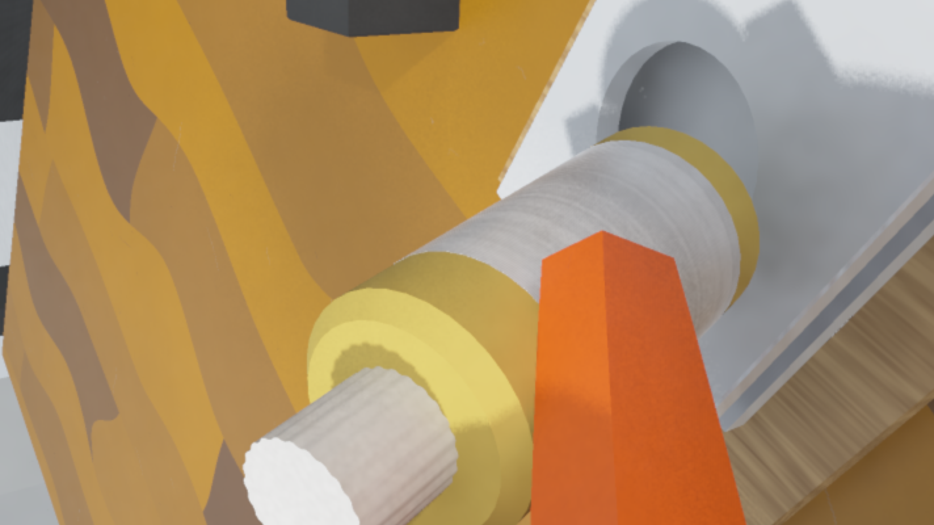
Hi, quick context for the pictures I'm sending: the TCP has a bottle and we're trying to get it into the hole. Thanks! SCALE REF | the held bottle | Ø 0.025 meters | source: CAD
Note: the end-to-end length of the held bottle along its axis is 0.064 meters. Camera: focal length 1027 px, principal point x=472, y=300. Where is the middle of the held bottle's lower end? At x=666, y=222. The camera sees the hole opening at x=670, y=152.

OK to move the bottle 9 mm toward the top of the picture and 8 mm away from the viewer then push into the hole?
Not yet. Swing the bottle's back end 13 deg toward the top of the picture and 15 deg away from the viewer, pivoting on its leading end. Then make that move, and slide it straight in.
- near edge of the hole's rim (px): x=756, y=133
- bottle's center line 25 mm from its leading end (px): x=559, y=305
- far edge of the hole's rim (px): x=598, y=169
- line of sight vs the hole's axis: 44 deg
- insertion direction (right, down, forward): [0.81, -0.20, 0.56]
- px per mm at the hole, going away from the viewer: 5.6
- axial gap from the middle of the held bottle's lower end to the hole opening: 11 mm
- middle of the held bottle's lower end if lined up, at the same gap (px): x=610, y=162
